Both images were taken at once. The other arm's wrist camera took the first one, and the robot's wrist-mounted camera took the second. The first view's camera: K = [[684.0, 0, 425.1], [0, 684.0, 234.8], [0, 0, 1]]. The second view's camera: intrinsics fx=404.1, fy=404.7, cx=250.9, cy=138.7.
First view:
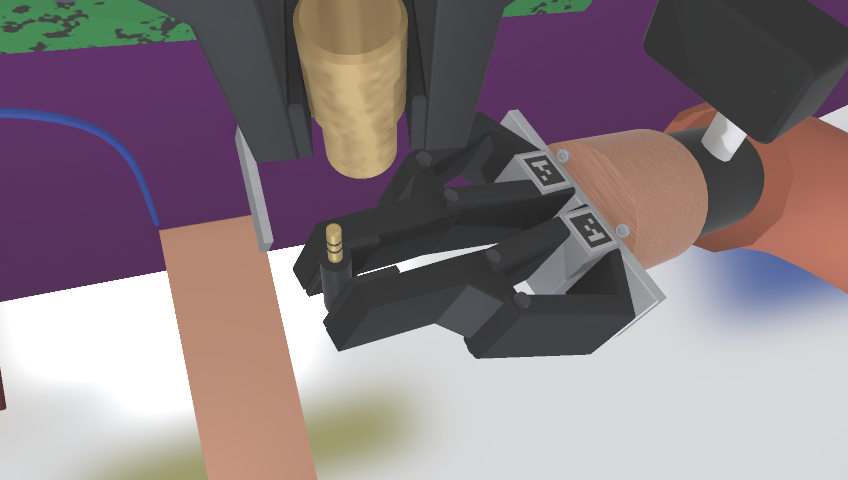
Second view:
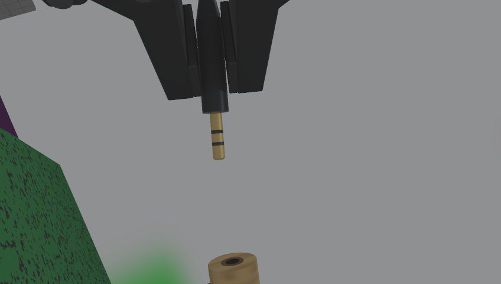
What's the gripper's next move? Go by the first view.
Tilt the grasped item's tail end 3° to the right and 5° further from the camera, pivoting on its leading end. Shift the grasped item 8.0 mm to the right and 3.1 mm further from the camera. Then slide it straight in.
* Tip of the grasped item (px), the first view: (333, 228)
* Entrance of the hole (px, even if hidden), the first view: (361, 147)
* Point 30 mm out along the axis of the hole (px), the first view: (367, 216)
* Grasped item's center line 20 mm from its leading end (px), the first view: (336, 268)
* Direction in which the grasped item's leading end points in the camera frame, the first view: [0.08, -0.49, -0.87]
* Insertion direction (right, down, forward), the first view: [0.04, -0.42, -0.91]
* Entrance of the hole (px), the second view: (232, 261)
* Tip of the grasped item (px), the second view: (219, 159)
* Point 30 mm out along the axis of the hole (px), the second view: (218, 154)
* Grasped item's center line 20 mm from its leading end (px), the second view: (214, 91)
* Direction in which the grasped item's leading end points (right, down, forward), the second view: [0.08, 1.00, -0.01]
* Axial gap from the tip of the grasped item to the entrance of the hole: 27.6 mm
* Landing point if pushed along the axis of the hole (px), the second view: (231, 251)
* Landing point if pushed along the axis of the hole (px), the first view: (321, 166)
